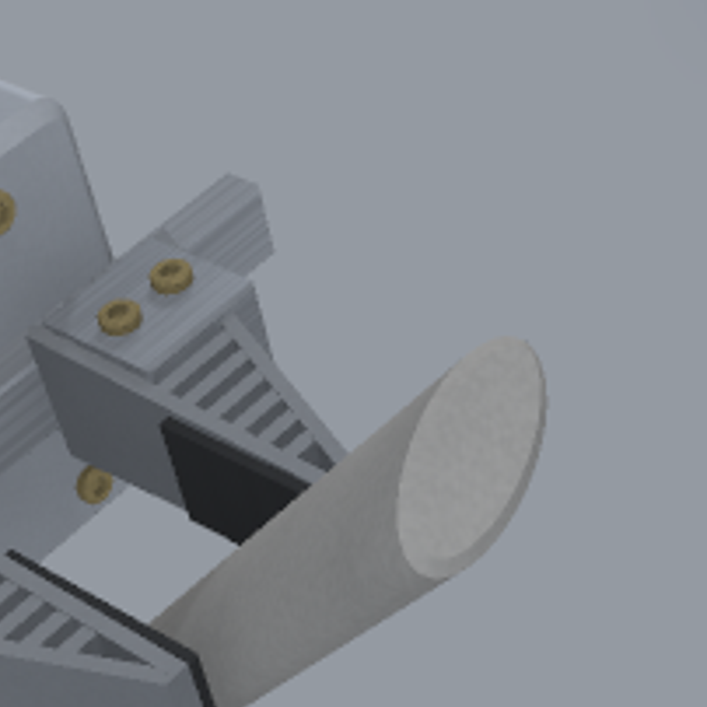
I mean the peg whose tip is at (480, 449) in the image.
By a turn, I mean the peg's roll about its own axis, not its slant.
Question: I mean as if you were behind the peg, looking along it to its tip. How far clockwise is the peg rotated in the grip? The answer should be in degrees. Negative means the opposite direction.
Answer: 20
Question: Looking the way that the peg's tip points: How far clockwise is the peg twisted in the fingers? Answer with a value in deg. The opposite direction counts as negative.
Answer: 20
